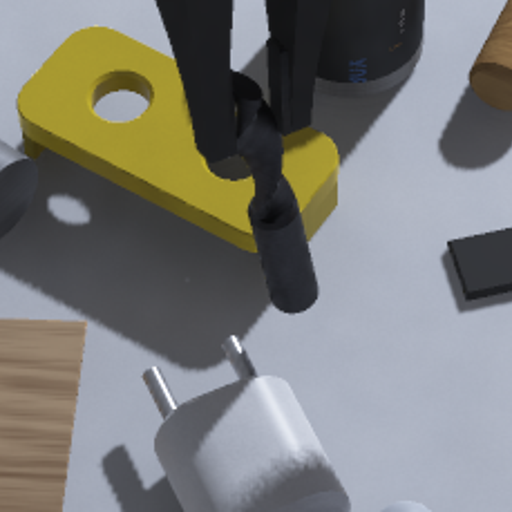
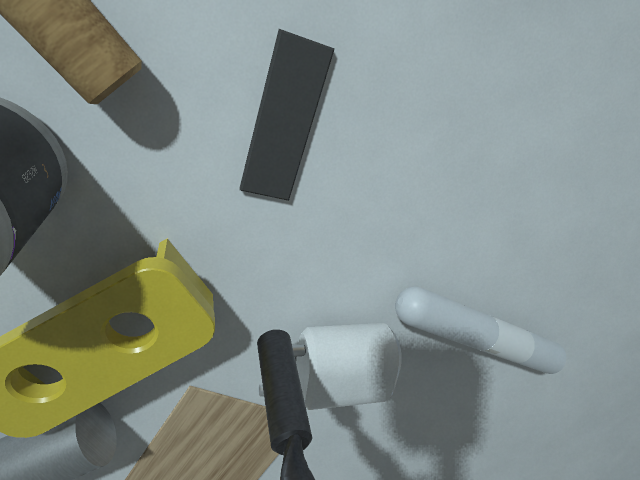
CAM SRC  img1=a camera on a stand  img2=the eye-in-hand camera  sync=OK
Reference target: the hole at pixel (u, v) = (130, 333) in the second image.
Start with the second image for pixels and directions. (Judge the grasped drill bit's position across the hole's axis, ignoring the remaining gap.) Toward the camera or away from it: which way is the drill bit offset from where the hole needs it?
Away

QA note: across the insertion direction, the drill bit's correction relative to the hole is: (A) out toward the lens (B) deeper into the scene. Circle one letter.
A

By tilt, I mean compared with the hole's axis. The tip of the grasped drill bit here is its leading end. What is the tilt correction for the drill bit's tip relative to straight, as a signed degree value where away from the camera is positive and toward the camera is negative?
+7°

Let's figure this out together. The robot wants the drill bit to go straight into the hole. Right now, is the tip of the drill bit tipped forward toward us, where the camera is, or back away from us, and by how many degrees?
Forward toward us, 7 degrees.

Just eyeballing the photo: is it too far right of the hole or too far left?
It's too far right.
